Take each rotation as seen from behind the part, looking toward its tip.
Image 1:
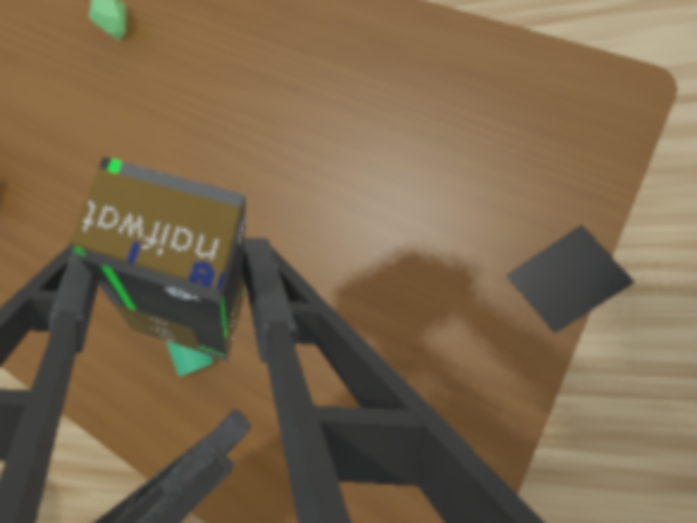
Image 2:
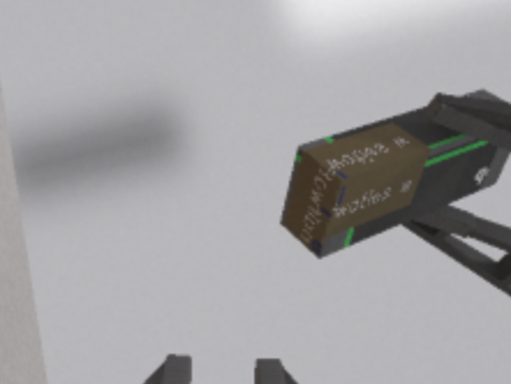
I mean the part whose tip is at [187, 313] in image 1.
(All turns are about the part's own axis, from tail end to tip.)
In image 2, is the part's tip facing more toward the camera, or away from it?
Toward
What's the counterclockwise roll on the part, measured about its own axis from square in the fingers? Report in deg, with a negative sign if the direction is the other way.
-16
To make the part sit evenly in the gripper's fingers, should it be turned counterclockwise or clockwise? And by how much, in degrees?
Counterclockwise, 16°
